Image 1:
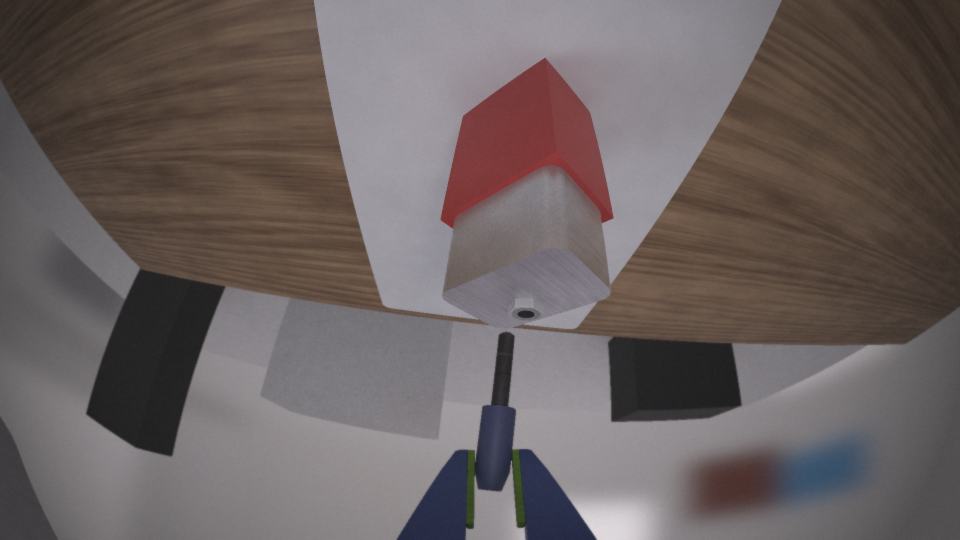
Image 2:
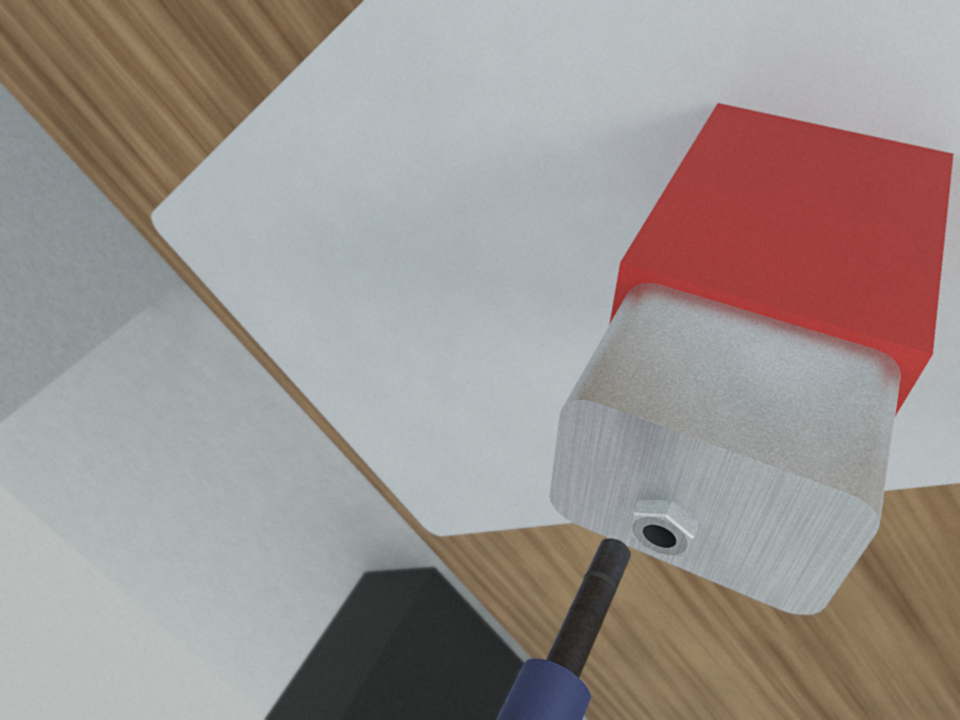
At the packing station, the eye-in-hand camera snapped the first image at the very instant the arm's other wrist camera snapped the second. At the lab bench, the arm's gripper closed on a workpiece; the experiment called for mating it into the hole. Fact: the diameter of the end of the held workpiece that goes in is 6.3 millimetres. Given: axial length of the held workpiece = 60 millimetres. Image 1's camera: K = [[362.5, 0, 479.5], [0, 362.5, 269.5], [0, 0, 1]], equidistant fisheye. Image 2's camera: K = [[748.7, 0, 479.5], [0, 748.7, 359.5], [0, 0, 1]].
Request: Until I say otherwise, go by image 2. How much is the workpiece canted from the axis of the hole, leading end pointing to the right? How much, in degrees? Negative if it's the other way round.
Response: +0.7
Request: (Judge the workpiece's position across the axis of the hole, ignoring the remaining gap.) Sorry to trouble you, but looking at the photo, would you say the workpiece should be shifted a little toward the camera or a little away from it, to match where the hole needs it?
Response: away
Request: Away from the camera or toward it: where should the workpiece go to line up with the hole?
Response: Away from it
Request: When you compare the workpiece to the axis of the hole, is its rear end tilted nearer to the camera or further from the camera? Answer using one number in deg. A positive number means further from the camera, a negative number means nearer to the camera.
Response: -2.2
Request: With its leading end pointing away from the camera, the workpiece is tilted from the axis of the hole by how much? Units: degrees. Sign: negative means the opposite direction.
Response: +2.2
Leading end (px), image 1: x=506, y=334
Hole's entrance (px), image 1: x=525, y=314
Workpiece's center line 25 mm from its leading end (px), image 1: x=500, y=395
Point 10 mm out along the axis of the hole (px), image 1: x=525, y=337
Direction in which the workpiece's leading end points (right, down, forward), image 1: [0.12, -0.82, 0.56]
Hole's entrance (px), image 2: x=659, y=536
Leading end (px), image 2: x=616, y=546
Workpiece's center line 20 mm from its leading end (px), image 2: x=578, y=632
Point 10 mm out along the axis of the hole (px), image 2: x=644, y=576
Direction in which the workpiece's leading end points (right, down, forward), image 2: [0.46, -0.59, 0.66]
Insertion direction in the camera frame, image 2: [0.45, -0.62, 0.64]
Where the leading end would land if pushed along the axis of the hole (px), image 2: x=630, y=514
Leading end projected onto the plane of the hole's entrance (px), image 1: x=507, y=315
